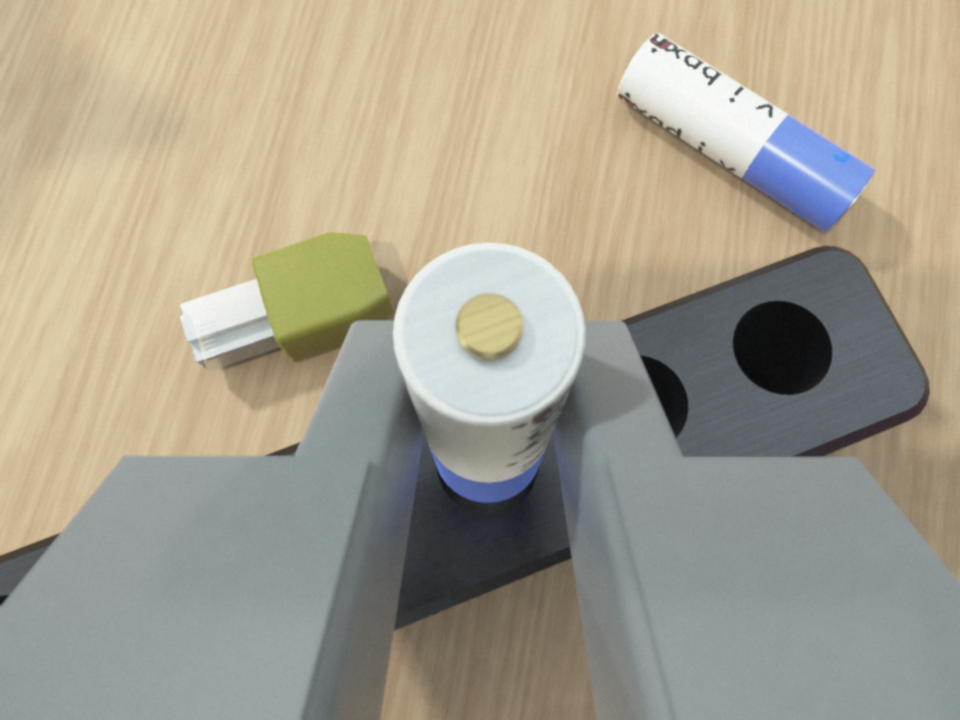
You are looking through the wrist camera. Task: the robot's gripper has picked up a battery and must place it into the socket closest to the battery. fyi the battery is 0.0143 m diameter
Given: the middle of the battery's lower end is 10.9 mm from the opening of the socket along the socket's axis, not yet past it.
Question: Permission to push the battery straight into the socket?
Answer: Yes. It's lined up and straight, so guide it straight in.
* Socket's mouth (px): x=487, y=461
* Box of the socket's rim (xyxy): [436, 411, 539, 514]
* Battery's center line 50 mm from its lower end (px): x=489, y=329
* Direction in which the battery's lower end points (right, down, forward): [0.01, 0.28, 0.96]
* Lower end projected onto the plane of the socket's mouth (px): x=487, y=462
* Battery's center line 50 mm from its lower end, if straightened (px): x=487, y=329
